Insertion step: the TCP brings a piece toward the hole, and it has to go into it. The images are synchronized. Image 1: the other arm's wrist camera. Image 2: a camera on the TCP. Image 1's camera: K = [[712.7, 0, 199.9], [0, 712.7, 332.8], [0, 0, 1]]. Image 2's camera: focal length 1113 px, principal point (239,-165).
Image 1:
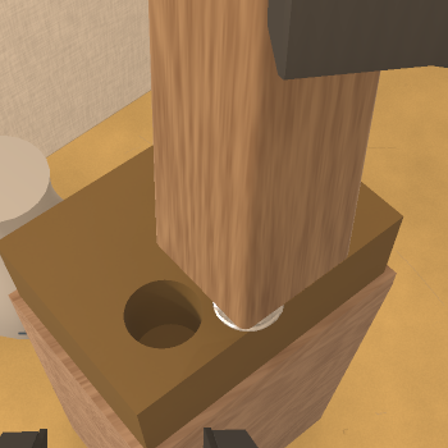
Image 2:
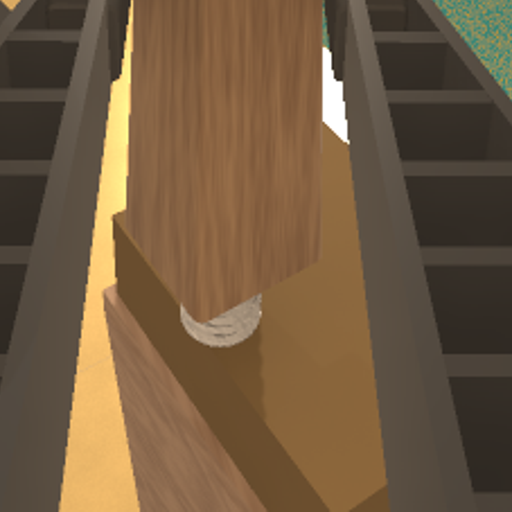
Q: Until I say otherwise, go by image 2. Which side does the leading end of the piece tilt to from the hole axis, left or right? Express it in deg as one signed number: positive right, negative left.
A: -0.8

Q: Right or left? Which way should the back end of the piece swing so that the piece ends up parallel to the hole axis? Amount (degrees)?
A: left, 0.8°

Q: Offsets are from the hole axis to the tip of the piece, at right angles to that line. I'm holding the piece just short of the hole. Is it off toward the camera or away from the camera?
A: It's off toward the camera.

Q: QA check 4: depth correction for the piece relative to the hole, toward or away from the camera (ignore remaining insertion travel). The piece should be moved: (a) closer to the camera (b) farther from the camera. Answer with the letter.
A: b

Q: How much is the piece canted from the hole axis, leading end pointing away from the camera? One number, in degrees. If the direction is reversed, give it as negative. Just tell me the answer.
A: +0.8

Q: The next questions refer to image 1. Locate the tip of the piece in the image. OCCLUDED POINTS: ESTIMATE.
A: (247,301)

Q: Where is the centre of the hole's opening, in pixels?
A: (163,313)

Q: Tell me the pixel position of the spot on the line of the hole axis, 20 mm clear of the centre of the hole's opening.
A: (155,261)

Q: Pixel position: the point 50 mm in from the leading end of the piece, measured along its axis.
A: (259,133)

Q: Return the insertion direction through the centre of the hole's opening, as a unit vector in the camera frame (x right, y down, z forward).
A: [0.03, 0.48, 0.88]

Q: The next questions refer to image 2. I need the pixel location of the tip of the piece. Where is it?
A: (220,313)

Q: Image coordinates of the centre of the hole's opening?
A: (219,241)

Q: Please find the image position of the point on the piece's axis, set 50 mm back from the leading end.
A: (224,116)

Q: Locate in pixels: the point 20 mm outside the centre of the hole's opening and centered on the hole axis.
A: (220,169)

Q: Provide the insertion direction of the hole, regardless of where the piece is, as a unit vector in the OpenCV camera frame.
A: [-0.01, 0.89, 0.46]

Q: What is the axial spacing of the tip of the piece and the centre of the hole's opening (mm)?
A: 0.8 mm

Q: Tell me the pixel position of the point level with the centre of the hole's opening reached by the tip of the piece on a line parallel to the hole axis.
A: (220,316)

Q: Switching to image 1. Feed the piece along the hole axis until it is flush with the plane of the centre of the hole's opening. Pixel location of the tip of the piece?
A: (247,303)

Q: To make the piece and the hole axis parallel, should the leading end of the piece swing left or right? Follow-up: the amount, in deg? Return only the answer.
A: right, 0.7°
